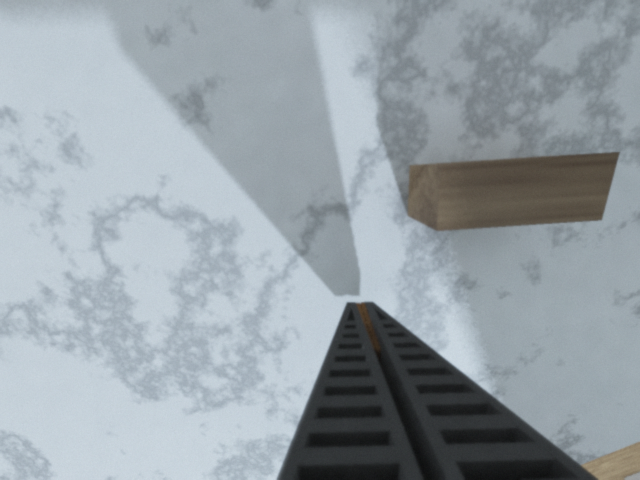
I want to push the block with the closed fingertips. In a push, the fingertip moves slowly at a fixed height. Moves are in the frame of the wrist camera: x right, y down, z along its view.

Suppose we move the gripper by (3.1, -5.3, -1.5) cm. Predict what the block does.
It slides, and turns clockwise by about 30° (seen from above).
